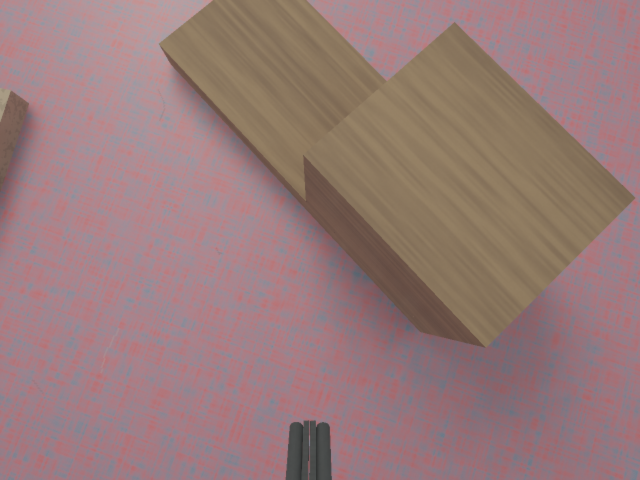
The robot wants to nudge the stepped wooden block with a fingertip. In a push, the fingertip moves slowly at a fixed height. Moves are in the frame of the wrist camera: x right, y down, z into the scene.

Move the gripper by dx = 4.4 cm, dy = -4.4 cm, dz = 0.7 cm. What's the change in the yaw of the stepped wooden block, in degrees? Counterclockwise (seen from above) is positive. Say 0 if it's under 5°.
10
